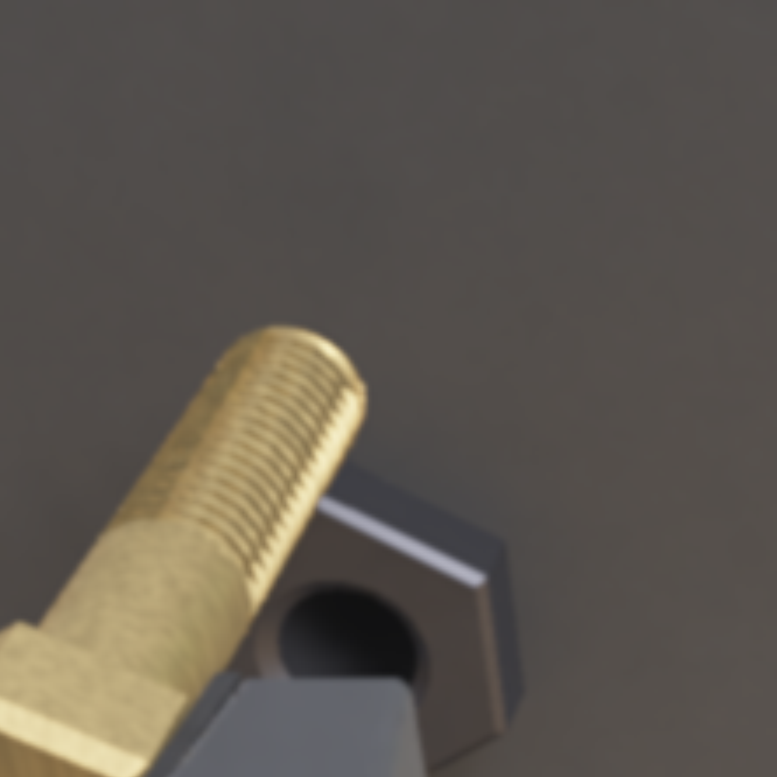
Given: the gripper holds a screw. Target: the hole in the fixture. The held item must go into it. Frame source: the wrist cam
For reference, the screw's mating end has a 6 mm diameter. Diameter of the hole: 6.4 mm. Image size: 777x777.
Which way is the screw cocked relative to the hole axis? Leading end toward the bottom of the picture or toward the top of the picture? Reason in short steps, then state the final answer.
Leading end at [294, 391]
20 mm back along its center line: [137, 642]
If it were straight, that would be at [131, 603]
The difference has a component of 41.0 px toward the bottom of the picture
At about 26.69 px/mm, that's 41.0 / 26.69 = 1.5 mm
Its rear end leans asin(1.5 / 20) = 4° that way, so its leading end points toward the top of the picture
So: up

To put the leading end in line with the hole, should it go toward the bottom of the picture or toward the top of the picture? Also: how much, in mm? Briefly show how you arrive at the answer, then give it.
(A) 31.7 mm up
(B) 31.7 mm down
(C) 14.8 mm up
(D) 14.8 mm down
Leading end at [294, 391], hole at [343, 659]
Gap along the axis ≈ 4.9 mm
Pushed straight in, it lands at [326, 349]
Its miss has a component of 314.4 px toward the top of the picture
Scale that way ≈ 21.31 px/mm
Offset = 314.4 / 21.31 = 14.8 mm
So: D

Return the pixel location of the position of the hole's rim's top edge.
[332, 596]

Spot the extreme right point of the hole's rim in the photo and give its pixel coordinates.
[413, 659]

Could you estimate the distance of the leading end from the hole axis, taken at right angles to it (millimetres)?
14.8 mm
